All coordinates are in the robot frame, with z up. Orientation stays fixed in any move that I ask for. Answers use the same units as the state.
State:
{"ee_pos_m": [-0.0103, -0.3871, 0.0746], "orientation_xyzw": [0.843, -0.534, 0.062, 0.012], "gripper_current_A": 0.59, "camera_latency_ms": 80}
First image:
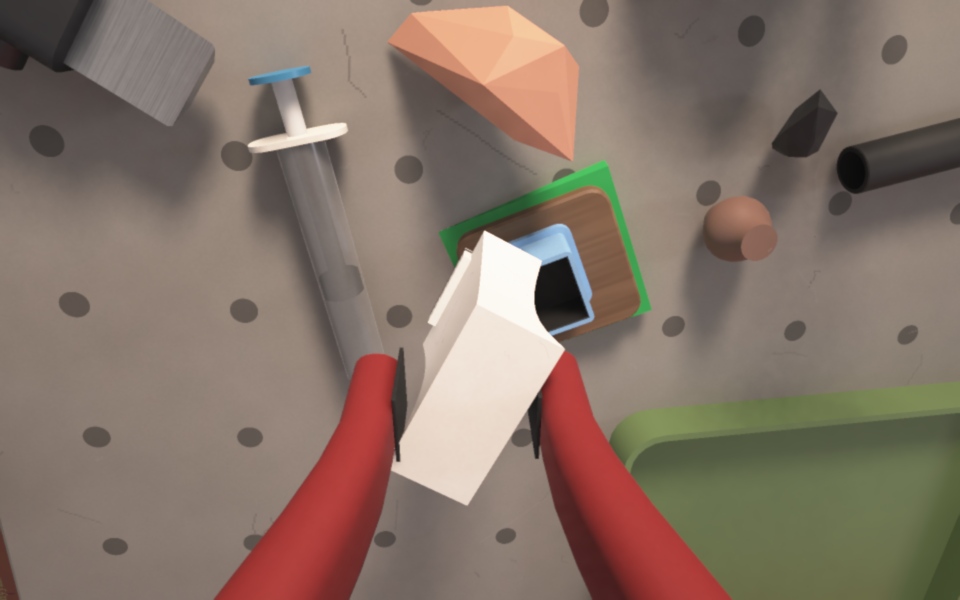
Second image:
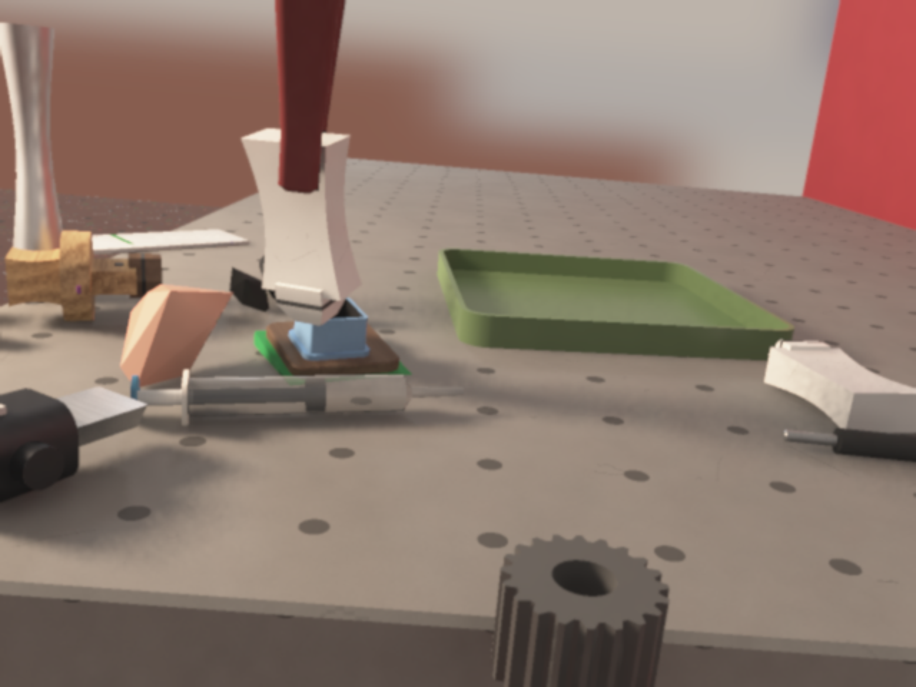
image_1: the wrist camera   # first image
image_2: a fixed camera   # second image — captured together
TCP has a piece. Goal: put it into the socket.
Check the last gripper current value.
0.59 A
